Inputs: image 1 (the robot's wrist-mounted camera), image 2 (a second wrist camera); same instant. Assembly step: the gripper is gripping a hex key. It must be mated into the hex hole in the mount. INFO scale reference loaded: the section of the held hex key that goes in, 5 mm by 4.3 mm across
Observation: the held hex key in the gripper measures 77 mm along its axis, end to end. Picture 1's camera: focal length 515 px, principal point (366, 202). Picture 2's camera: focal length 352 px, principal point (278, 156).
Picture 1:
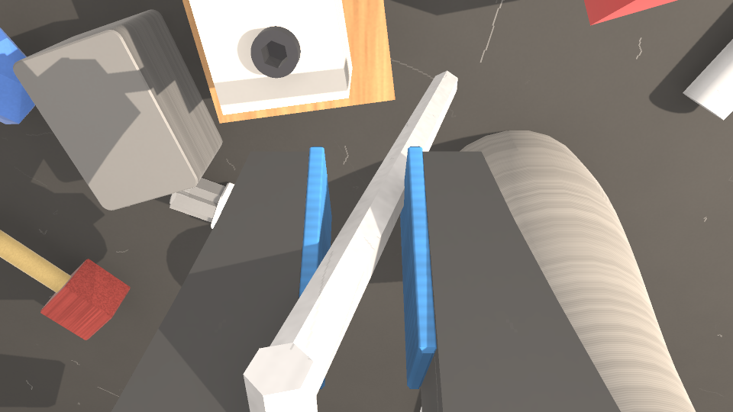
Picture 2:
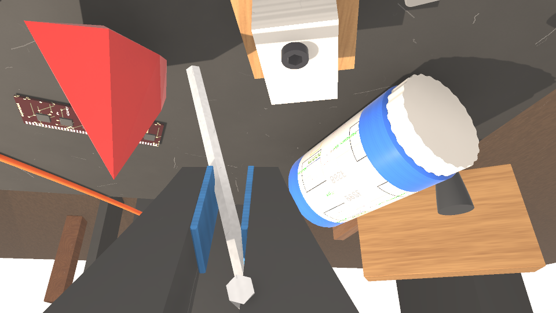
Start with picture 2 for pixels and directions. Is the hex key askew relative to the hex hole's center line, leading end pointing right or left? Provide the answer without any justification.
left

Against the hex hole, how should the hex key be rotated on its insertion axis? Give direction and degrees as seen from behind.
Anticlockwise 8°

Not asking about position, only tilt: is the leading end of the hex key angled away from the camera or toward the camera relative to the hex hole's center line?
away

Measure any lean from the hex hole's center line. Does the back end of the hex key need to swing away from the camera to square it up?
Yes

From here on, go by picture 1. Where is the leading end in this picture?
(446, 82)

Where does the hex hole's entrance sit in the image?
(274, 54)

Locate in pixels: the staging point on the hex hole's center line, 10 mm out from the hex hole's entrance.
(265, 68)

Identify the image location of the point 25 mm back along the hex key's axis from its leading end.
(419, 132)

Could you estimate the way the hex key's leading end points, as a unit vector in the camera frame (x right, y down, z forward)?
[0.29, -0.49, 0.82]

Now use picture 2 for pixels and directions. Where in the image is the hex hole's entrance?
(295, 60)

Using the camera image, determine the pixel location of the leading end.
(193, 69)

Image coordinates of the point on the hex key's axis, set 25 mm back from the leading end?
(208, 131)

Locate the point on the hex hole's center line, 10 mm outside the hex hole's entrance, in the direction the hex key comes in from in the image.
(296, 82)

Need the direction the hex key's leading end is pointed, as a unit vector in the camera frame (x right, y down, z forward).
[-0.29, -0.84, 0.45]

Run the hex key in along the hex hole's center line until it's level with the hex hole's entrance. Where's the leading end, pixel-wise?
(195, 53)

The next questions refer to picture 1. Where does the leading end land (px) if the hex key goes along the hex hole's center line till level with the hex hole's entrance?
(441, 72)
